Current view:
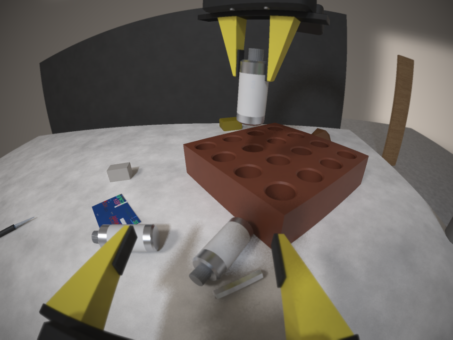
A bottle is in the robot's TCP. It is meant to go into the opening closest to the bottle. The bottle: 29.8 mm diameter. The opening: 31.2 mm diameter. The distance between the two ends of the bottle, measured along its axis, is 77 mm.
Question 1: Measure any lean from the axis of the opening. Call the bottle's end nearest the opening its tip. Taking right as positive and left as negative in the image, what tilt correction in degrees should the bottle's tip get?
5°
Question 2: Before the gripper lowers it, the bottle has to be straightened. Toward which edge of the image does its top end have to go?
Left
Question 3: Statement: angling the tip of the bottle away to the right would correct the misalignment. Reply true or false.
true
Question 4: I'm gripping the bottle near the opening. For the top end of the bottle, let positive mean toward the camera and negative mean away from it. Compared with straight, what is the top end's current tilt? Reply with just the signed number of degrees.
3
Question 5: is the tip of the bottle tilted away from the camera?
yes
